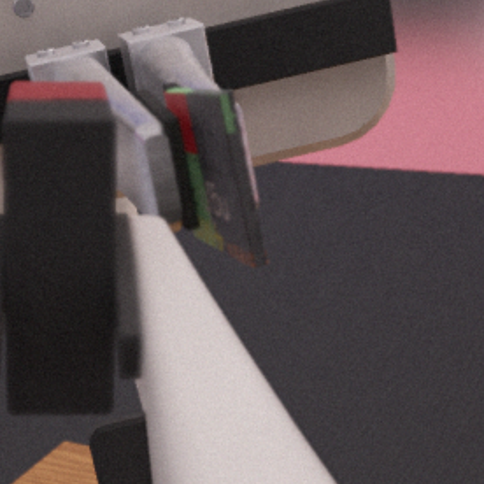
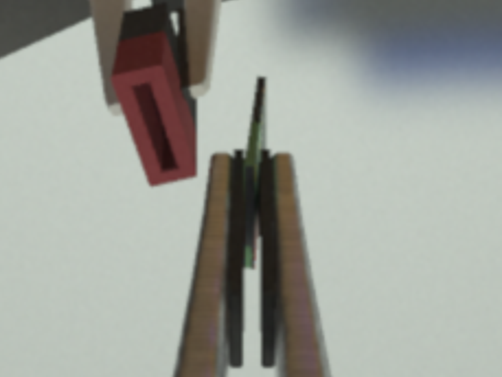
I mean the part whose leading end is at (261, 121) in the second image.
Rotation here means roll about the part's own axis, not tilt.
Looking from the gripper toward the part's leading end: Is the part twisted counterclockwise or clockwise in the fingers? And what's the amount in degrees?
0°
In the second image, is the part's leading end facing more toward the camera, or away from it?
Away
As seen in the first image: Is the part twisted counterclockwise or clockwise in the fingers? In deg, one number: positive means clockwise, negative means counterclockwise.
0
